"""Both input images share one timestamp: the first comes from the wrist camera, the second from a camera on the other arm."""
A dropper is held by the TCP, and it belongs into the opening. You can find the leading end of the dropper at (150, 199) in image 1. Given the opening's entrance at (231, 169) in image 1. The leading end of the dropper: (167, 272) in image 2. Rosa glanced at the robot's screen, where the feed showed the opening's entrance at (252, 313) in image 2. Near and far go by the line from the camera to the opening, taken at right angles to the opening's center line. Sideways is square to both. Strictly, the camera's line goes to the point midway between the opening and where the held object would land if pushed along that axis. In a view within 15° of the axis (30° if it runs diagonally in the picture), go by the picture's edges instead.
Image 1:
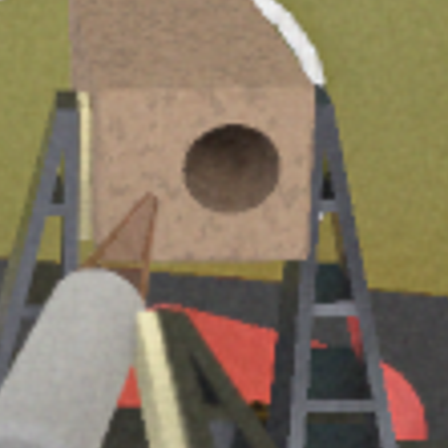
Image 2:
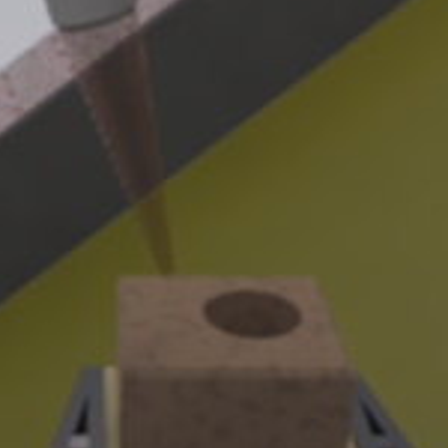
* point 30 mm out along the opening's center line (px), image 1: (274, 264)
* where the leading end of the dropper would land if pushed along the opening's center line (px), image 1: (145, 180)
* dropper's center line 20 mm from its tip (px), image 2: (127, 128)
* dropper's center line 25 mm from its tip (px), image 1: (114, 276)
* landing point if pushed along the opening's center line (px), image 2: (166, 318)
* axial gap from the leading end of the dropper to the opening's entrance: 6.8 mm
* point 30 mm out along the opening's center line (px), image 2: (267, 94)

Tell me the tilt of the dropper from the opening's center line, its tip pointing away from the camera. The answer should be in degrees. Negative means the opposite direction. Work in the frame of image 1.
6

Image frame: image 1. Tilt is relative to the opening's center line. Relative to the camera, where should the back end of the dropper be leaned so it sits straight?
Away from the camera

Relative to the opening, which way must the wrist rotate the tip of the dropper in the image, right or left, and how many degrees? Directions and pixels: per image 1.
Left, 14 degrees

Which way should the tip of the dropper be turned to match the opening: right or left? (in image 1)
Left

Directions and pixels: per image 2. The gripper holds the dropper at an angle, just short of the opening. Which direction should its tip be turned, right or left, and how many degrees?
Left, 16 degrees

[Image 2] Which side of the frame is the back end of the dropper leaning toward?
Left
